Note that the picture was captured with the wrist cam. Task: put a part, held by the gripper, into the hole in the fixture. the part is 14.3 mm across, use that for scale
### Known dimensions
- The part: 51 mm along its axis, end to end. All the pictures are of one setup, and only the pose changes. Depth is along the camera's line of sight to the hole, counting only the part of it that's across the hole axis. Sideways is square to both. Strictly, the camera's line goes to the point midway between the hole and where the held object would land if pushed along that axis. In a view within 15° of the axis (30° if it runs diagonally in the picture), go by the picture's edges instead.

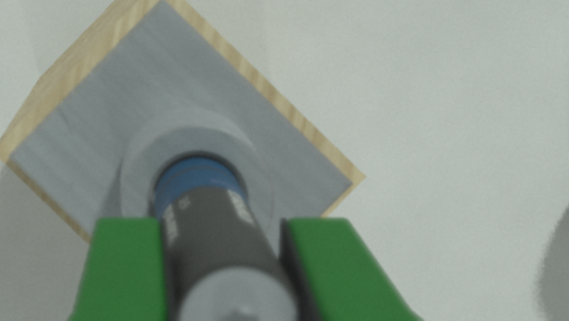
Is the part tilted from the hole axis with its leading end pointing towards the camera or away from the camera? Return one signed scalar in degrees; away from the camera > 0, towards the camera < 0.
-0.3
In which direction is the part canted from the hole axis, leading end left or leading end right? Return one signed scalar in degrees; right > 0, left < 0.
0.0

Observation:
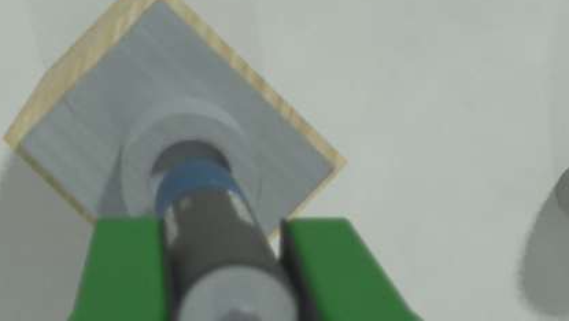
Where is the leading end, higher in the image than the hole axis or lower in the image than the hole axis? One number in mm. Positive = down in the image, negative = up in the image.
0.0
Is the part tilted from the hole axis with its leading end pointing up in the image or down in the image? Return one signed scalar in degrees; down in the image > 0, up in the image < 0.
0.0
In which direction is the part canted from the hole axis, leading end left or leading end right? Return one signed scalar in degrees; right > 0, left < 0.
0.0

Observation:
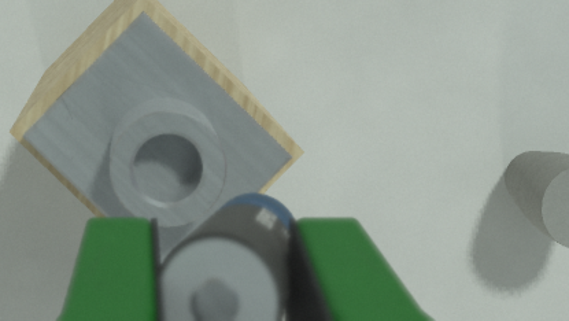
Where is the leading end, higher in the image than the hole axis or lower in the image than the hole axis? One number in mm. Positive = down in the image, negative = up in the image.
-0.5
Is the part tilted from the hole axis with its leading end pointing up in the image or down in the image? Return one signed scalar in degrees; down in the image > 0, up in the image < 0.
9.9
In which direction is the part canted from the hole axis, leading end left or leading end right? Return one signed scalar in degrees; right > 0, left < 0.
13.1

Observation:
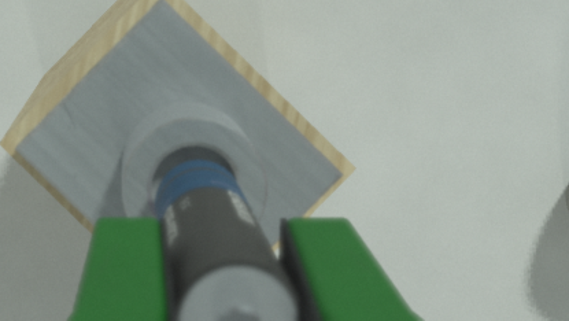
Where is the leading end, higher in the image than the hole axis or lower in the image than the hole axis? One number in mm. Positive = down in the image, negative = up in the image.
0.1
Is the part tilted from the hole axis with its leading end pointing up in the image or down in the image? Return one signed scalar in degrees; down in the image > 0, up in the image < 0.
0.0
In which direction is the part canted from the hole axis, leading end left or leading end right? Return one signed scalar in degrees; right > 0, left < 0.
-0.1

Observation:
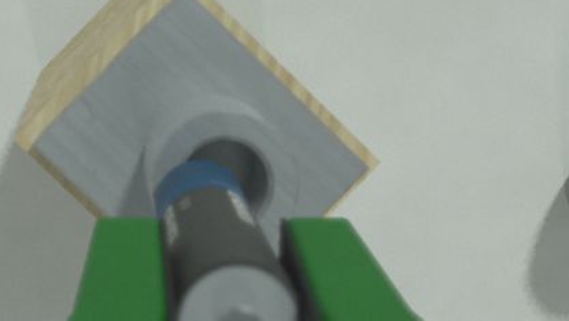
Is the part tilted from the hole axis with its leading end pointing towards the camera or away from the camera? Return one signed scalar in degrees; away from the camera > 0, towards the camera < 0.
1.0
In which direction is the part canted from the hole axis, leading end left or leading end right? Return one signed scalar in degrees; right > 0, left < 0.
1.8

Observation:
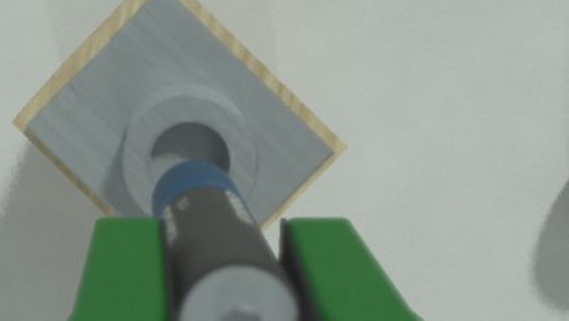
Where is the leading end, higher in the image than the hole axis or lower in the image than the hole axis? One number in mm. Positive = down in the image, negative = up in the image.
2.2
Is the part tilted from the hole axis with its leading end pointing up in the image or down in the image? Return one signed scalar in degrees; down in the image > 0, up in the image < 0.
0.0
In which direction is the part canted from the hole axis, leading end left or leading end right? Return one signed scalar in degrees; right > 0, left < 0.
-3.0

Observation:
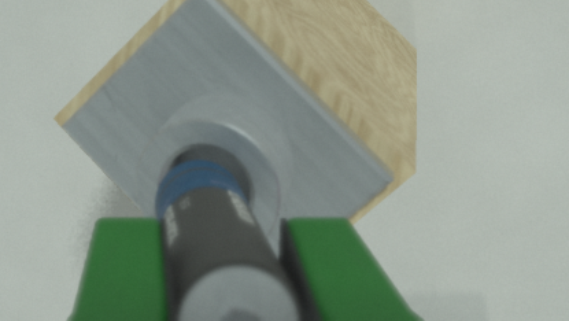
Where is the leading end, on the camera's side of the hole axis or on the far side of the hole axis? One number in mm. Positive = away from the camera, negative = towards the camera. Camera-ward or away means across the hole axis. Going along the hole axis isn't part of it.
0.1
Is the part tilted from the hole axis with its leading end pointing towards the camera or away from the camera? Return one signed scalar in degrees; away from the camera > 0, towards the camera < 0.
15.1
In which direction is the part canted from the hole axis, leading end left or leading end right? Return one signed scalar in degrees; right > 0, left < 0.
-12.1

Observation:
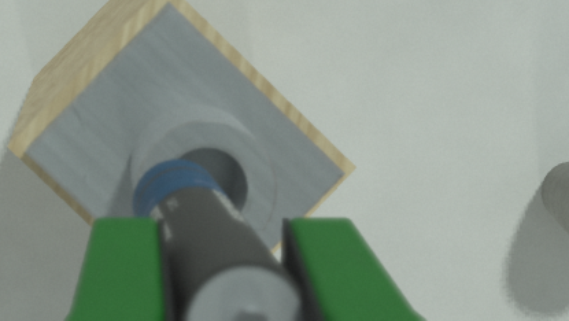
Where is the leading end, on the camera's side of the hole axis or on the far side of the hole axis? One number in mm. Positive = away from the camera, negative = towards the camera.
-3.9
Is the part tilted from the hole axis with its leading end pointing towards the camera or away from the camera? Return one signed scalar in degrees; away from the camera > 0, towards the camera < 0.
-1.3
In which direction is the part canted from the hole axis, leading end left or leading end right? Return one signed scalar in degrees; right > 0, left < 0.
-2.5
